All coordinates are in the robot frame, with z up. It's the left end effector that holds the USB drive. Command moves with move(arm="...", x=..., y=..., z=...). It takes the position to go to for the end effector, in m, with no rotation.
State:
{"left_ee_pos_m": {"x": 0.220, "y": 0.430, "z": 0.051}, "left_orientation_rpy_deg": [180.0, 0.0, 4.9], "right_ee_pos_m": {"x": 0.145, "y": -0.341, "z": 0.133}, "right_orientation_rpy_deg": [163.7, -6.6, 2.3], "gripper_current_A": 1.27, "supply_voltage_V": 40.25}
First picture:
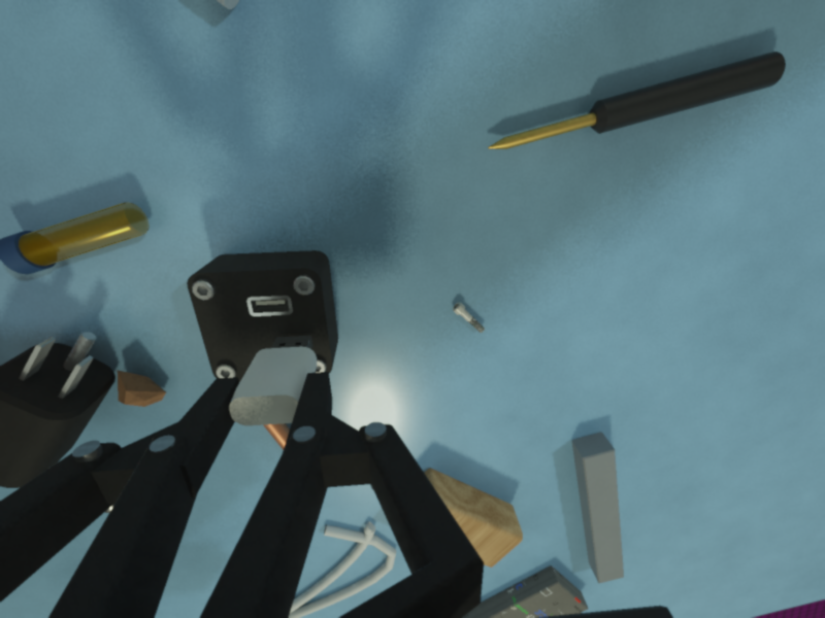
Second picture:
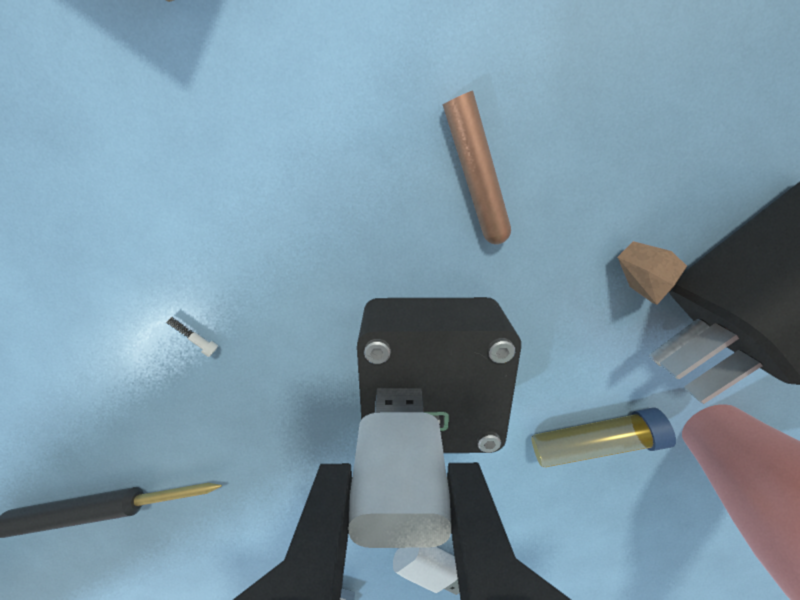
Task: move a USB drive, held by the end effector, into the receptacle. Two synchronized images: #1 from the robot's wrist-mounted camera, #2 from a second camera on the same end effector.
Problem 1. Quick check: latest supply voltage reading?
40.25 V

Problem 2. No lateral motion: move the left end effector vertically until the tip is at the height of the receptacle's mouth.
move(arm="left", x=0.220, y=0.430, z=0.048)

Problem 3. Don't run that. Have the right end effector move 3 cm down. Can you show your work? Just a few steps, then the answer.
Now at {"x": 0.145, "y": -0.341, "z": 0.133}
Move by {"x": 0.000, "y": 0.000, "z": -0.030}
x: 0.145 + 0.000 = 0.145
y: -0.341 + 0.000 = -0.341
z: 0.133 - 0.030 = 0.103
Answer: move(arm="right", x=0.145, y=-0.341, z=0.103)
